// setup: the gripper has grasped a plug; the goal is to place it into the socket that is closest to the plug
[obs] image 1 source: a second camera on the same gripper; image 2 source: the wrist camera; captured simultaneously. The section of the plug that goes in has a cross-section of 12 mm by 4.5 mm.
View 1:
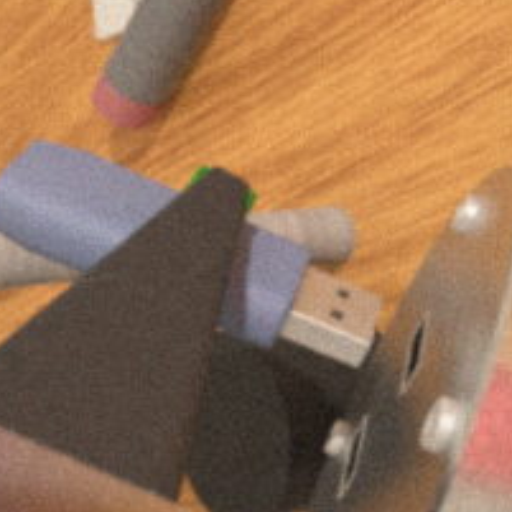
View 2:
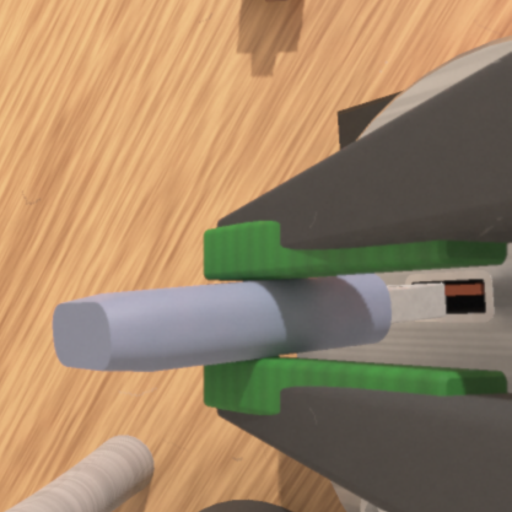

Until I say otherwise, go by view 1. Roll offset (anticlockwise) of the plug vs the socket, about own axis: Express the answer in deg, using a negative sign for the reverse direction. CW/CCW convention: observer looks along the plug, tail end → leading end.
0.0

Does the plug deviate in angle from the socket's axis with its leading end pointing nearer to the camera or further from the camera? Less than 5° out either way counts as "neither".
neither

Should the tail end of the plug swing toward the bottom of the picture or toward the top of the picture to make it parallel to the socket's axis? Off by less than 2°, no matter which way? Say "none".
none

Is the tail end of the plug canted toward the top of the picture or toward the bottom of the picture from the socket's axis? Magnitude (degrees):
Down, 0.1°
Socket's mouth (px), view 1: [415, 350]
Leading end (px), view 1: [371, 331]
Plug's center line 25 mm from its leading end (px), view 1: [201, 260]
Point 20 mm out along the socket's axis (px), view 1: [284, 295]
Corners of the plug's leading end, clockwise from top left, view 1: [383, 297], [371, 345], [358, 368], [370, 319]
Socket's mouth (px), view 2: [447, 297]
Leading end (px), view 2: [409, 301]
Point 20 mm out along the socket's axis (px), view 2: [335, 308]
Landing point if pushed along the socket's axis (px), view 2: [447, 297]
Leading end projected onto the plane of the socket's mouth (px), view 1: [415, 350]
